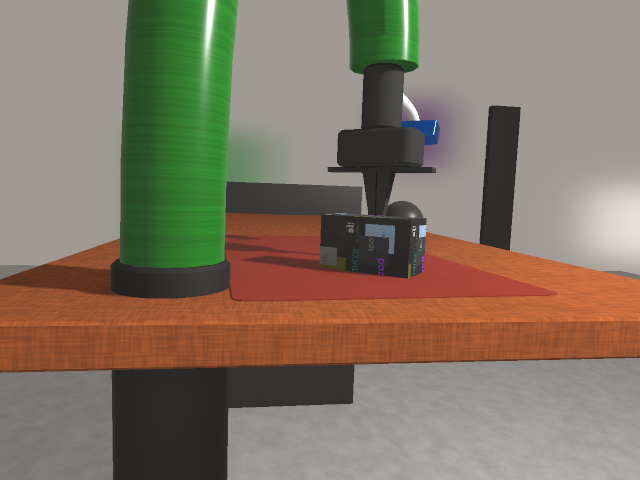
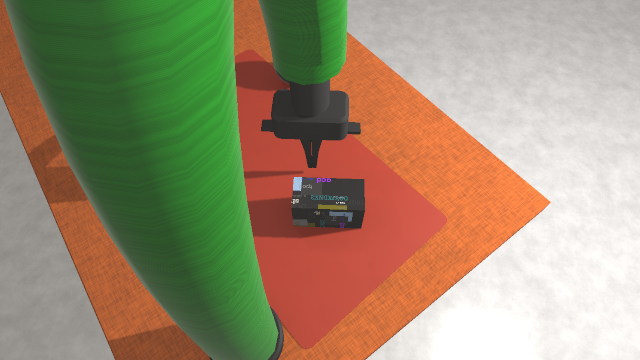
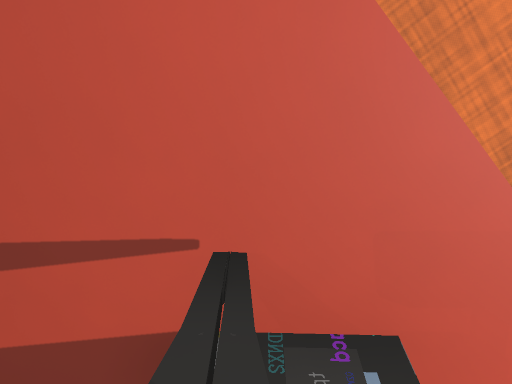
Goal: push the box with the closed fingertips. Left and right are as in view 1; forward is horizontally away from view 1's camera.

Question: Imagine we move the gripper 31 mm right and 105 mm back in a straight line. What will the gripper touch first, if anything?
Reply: The box
